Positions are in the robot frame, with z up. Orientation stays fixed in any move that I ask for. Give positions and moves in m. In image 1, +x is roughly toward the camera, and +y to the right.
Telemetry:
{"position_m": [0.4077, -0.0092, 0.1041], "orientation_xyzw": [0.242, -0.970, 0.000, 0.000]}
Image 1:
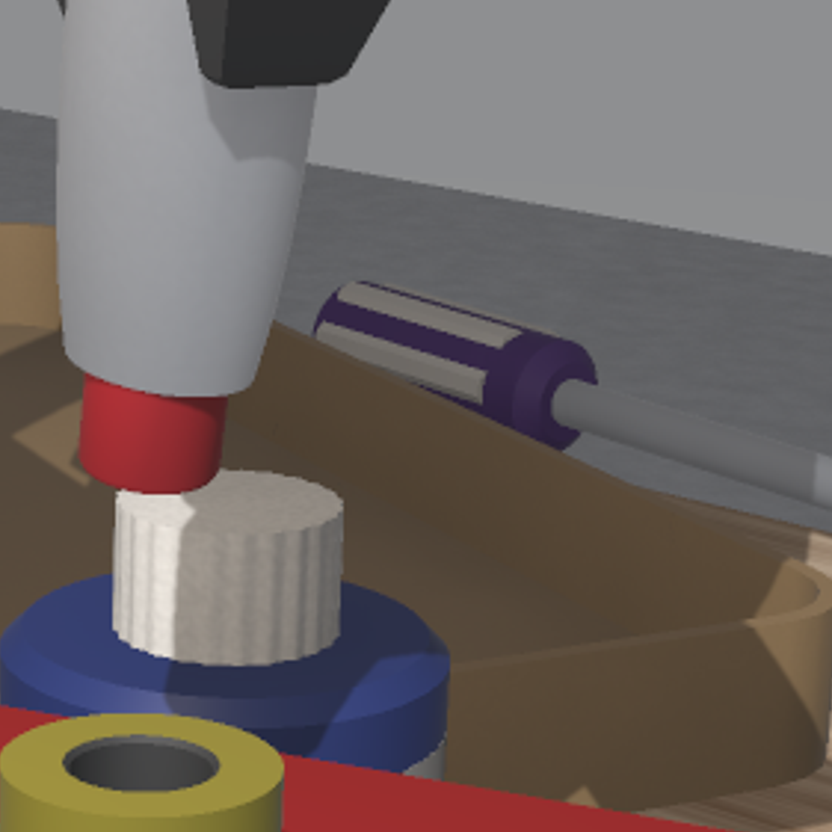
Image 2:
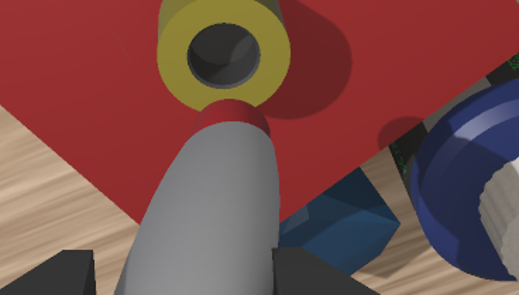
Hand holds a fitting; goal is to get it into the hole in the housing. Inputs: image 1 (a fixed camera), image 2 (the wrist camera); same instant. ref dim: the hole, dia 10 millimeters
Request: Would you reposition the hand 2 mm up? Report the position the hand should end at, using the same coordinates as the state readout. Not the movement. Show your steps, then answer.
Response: Now at [0.4077, -0.0092, 0.1041]
Move by [0.0000, 0.0000, 0.0020]
x: 0.4077 + 0.0000 = 0.4077
y: -0.0092 + 0.0000 = -0.0092
z: 0.1041 + 0.0020 = 0.1061
Answer: [0.4077, -0.0092, 0.1061]
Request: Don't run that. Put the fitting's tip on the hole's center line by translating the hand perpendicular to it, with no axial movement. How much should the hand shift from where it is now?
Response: [0.0000, 0.0001, 0.0000]
